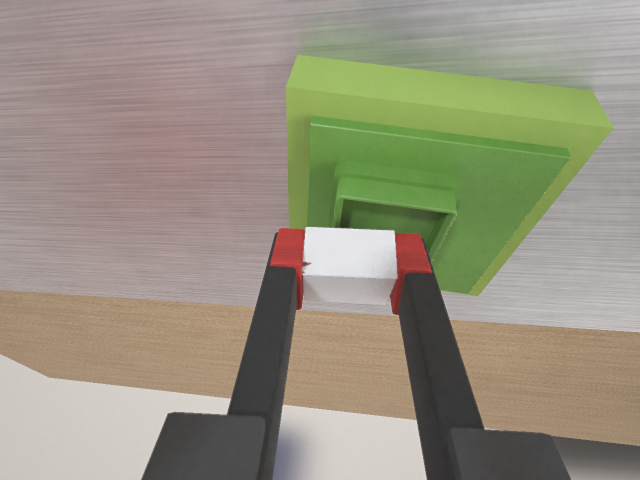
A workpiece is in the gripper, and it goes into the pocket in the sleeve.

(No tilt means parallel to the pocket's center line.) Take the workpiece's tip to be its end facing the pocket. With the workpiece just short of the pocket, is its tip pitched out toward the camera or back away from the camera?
Out toward the camera

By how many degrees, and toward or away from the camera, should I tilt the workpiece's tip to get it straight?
6 degrees, away from the camera.

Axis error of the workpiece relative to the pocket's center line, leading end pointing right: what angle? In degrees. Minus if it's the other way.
-5

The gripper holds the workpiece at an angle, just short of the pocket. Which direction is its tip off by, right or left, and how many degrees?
Left, 5 degrees

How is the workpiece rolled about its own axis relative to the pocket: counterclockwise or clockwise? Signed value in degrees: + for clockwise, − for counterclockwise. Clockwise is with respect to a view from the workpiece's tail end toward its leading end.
-3

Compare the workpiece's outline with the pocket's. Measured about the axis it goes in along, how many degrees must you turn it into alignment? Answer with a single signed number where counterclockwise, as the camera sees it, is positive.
-3 degrees

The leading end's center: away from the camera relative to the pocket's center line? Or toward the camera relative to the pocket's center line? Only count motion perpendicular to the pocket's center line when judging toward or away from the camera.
away

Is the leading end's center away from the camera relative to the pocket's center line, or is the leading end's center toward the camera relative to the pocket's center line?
away

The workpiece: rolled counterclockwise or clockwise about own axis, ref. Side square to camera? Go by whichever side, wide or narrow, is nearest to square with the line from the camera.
clockwise

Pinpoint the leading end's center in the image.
[348, 244]

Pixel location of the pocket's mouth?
[387, 234]

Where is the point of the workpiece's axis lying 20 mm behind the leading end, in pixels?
[347, 290]

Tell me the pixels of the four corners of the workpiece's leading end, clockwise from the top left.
[305, 226], [394, 229], [384, 261], [307, 257]

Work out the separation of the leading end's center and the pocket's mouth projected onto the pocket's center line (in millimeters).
5 mm

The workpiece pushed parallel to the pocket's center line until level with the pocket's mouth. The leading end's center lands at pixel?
[349, 235]
